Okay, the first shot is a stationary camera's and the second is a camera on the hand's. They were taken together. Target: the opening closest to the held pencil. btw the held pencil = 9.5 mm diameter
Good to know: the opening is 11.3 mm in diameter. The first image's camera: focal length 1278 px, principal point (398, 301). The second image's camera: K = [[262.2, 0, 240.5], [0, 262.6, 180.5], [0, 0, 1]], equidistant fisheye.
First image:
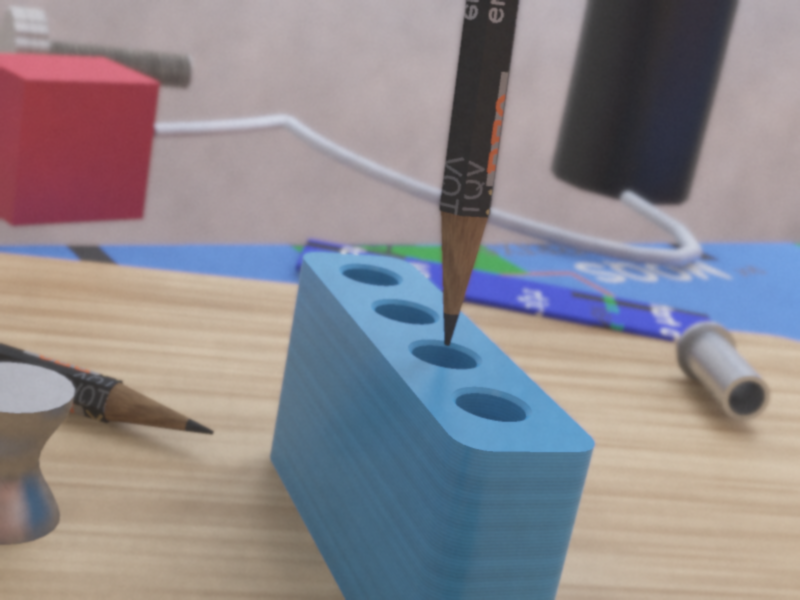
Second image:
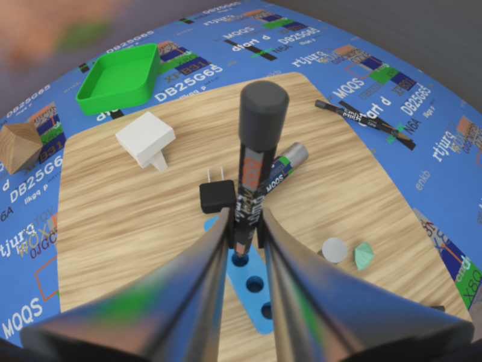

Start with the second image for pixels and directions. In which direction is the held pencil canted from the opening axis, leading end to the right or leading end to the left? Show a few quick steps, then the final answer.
Leading end at (240, 257)
50 mm back along its center line: (243, 233)
If it were straight, that would be at (235, 224)
The difference has a component of 6.7 px to the right
At about 2.14 px/mm, that's 6.7 / 2.14 = 3.1 mm
Its rear end leans asin(3.1 / 50) = 4° that way, so its leading end points to the left
Final answer: left

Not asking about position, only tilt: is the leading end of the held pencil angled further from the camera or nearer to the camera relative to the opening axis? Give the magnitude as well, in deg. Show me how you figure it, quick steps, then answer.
If it were straight, the held pencil would be seen about 18° from end-on
It's seen about 13° from end-on
Its rear end leans 18 - 13 = 5° nearer to the camera, so its leading end points further from the camera
Final answer: further, 5 deg

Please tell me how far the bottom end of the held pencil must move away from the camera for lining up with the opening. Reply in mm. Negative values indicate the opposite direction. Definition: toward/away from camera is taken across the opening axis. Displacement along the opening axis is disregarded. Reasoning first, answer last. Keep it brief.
The second image: leading end at (240, 257), opening at (240, 258)
The first image: leading end at (447, 345), opening at (445, 354)
Let g be the gap along the axis, d the offset away from the second image's camera, and s the offset to the right in the second image
s ≈ 0.0 mm
In the second image it looks 0.7 mm out along the axis: 0.3 g + 0.95 d = 0.7
In the first image it looks 1.5 mm out along the axis: 0.94 g - 0.35 d - 0.03 s = 1.5
Solving: g = 1.7 mm, d = 0.2 mm
Final answer: -0.2

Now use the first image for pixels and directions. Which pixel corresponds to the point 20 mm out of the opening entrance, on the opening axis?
(468, 241)

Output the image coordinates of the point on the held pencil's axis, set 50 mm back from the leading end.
(487, 43)

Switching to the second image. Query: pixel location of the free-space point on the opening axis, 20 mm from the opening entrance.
(238, 247)

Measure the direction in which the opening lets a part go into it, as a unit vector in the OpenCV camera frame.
[0.04, 0.57, 0.82]

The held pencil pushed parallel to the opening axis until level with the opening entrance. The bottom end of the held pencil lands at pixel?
(240, 257)

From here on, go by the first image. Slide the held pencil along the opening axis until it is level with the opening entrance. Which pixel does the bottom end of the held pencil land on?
(445, 354)
